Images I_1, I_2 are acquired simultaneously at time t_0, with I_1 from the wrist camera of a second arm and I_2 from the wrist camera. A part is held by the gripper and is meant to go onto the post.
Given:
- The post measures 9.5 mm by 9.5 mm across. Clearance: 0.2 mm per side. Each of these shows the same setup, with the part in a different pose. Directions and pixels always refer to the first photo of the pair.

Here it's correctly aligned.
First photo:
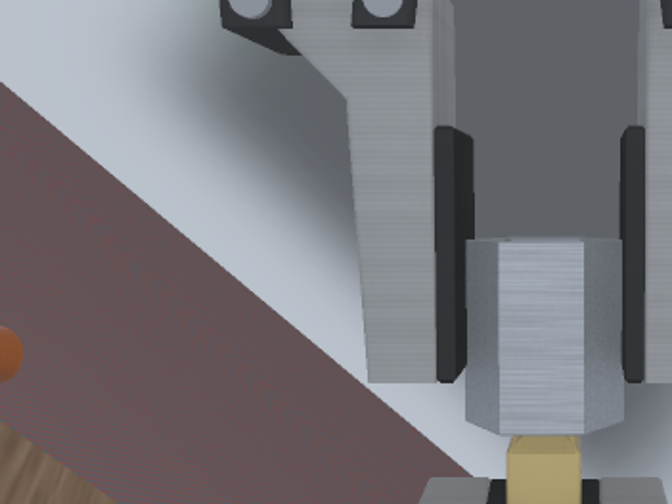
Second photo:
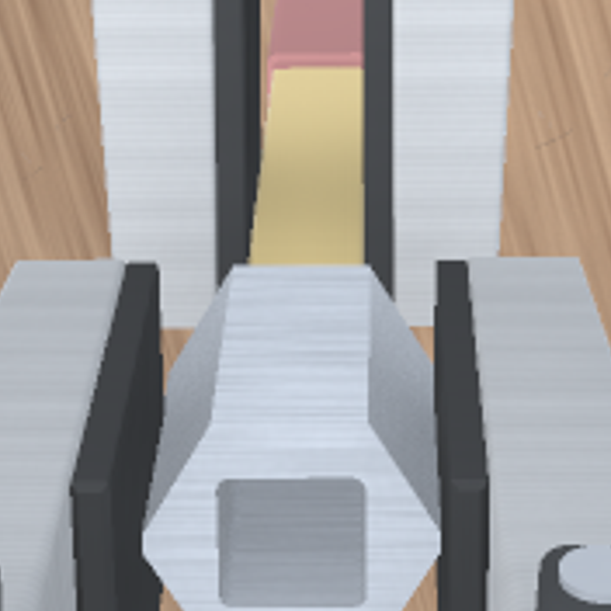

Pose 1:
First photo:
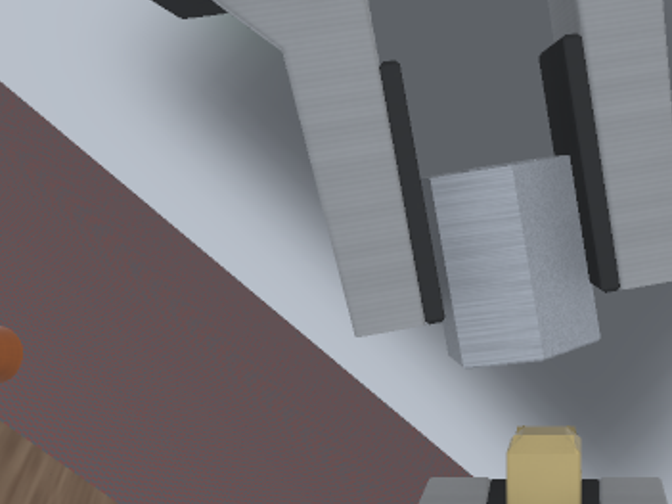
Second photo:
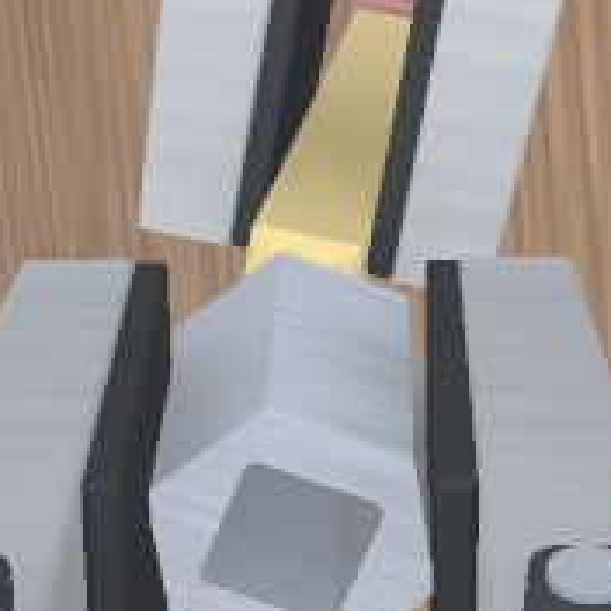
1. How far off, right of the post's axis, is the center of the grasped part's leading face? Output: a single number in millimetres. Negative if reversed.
-2.7
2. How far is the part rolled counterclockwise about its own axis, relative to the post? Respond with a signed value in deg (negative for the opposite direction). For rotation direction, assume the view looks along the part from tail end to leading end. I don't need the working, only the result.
-13

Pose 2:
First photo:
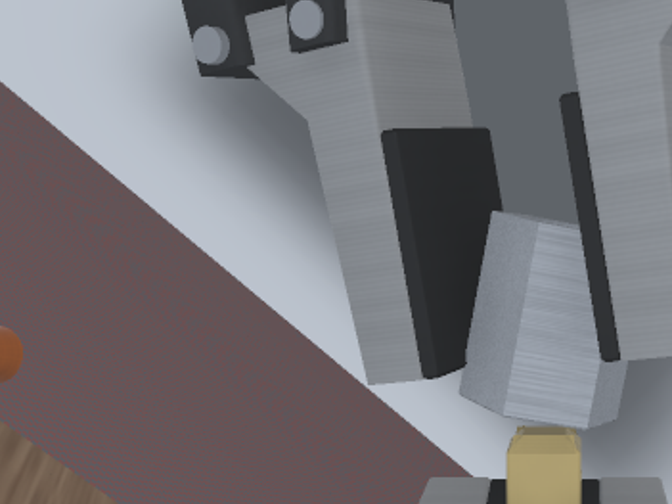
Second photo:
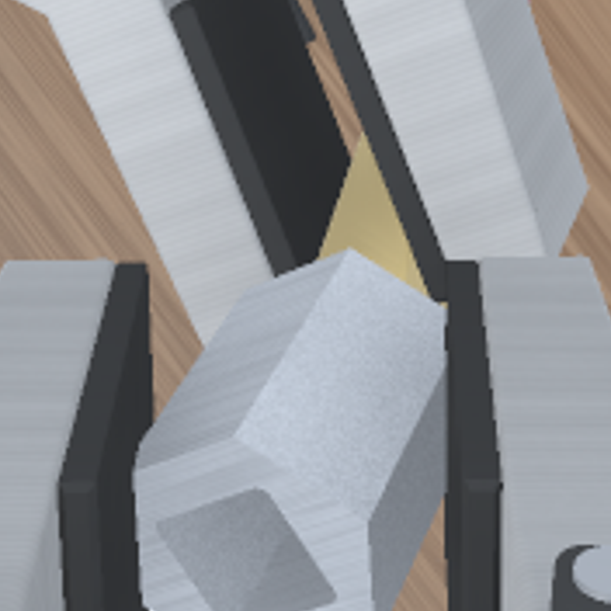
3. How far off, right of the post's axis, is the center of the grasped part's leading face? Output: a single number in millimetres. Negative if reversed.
-0.9
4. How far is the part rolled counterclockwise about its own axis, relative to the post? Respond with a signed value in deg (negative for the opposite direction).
8

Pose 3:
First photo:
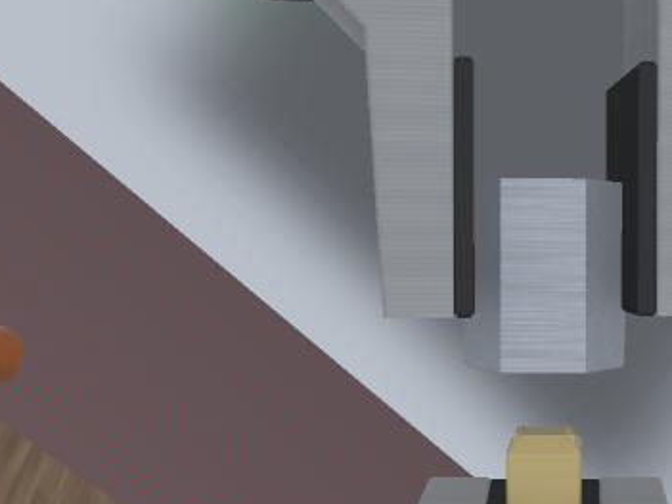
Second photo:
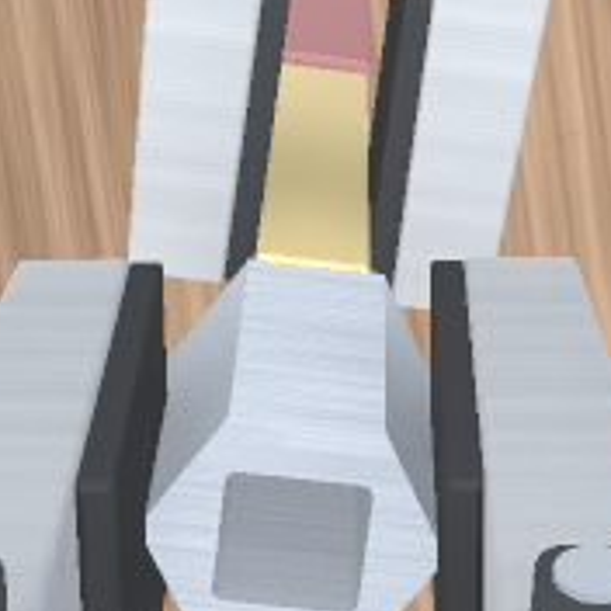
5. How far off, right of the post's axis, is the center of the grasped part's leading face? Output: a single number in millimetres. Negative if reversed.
0.0
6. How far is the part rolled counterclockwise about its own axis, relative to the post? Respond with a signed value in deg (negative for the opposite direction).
1

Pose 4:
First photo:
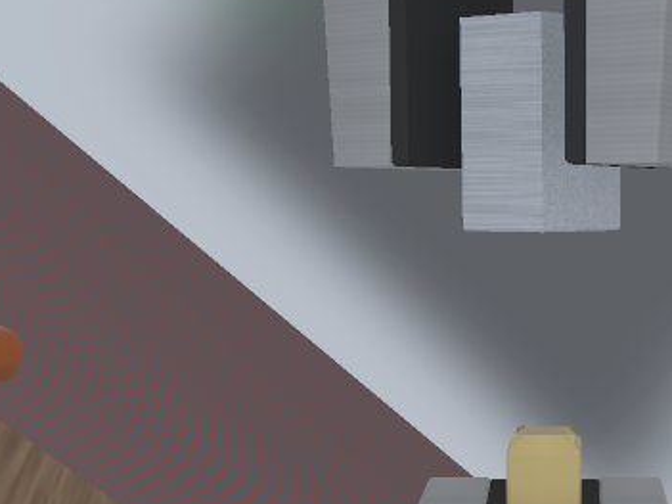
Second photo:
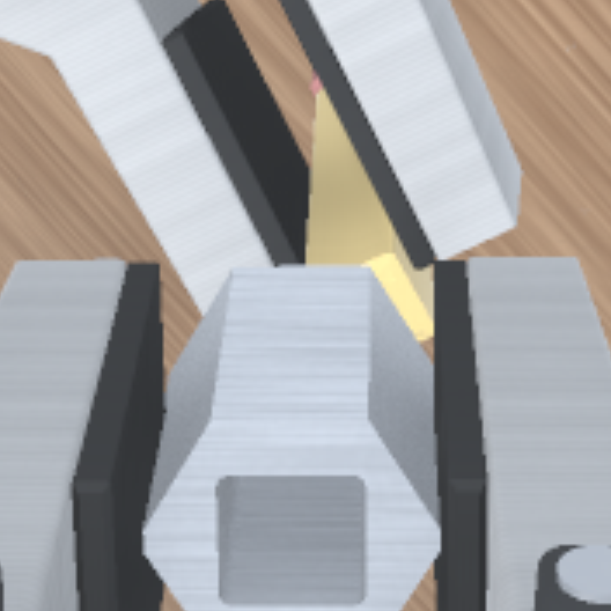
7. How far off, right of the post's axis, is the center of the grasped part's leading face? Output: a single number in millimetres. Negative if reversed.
-0.4
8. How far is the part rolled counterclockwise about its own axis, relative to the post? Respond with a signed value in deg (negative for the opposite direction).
-27
